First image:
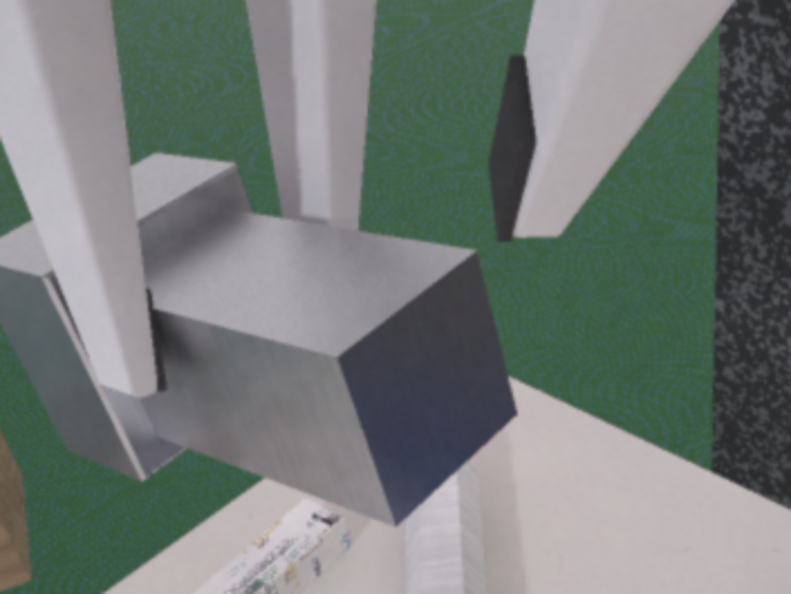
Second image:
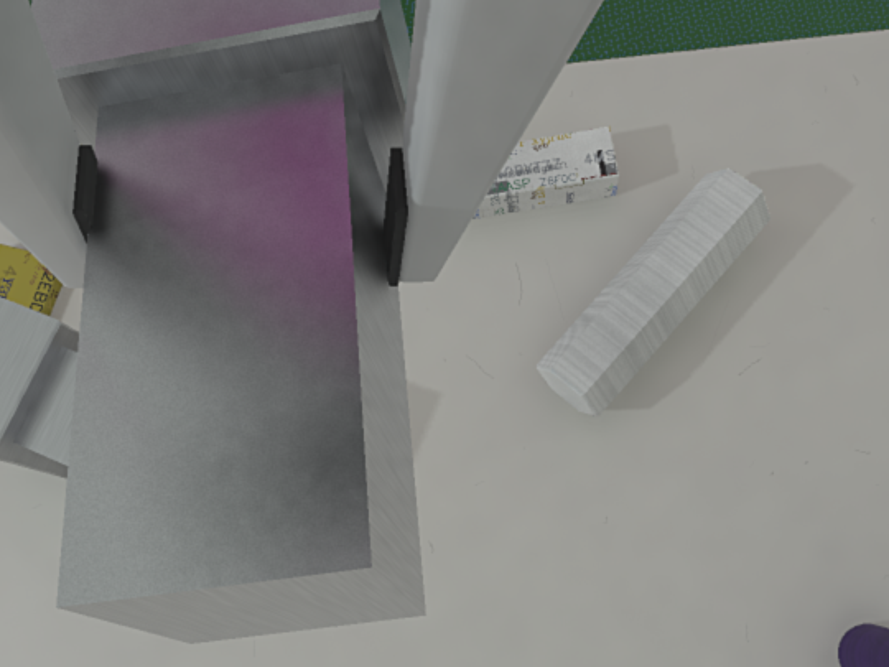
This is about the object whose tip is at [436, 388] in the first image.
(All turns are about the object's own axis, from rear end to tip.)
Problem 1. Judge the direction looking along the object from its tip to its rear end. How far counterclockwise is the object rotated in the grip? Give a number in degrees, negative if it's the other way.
15
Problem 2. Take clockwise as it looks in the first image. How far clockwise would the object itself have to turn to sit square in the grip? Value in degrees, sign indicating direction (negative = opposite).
15
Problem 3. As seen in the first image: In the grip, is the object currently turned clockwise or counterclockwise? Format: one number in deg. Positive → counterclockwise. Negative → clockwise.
15
